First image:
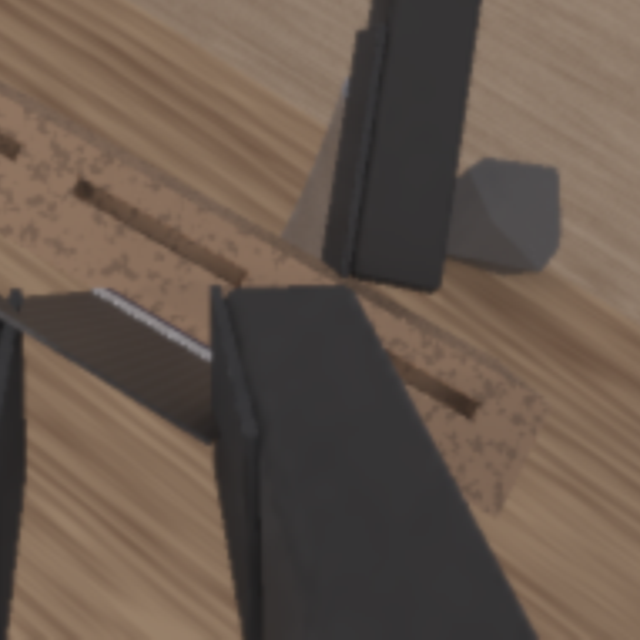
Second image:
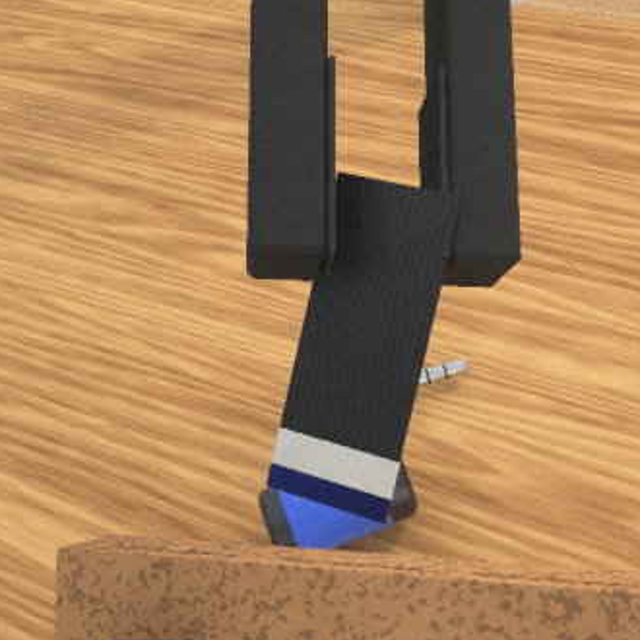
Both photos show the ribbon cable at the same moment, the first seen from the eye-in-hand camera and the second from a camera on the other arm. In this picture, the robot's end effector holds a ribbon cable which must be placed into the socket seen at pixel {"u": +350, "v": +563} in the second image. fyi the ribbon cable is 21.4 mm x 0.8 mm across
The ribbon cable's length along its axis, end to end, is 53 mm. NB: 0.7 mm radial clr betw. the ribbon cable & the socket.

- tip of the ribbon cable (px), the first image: (189, 339)
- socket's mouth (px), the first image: (159, 233)
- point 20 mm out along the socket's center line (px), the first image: (165, 257)
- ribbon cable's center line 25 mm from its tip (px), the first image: (151, 351)
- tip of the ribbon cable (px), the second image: (324, 504)
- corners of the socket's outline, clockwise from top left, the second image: (278, 559), (285, 556), (424, 567), (419, 570)
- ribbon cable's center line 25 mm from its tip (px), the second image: (359, 353)
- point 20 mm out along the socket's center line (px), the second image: (351, 429)
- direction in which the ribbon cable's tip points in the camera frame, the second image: [-0.23, 0.97, 0.07]
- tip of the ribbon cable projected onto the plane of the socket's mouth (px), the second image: (324, 551)
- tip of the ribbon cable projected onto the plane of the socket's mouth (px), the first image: (186, 326)
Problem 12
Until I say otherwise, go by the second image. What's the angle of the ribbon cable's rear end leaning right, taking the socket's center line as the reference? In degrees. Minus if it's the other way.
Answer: 12
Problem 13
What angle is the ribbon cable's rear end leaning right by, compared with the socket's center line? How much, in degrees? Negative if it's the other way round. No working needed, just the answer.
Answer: 12
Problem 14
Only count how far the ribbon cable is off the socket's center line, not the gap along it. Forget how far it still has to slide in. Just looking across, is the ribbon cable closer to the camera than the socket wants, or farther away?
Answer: farther away
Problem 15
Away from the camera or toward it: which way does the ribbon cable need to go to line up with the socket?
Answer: toward
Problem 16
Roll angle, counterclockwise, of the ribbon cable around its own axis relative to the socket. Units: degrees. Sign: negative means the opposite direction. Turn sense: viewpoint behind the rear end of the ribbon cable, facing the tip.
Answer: 1
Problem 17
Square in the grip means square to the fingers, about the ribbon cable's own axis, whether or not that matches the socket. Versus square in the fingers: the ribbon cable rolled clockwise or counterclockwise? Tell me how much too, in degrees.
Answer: 30° clockwise
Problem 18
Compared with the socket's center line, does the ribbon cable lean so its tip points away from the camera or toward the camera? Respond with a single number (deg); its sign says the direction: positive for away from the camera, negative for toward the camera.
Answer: 7
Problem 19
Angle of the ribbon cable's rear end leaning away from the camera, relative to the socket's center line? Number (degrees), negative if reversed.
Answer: -7
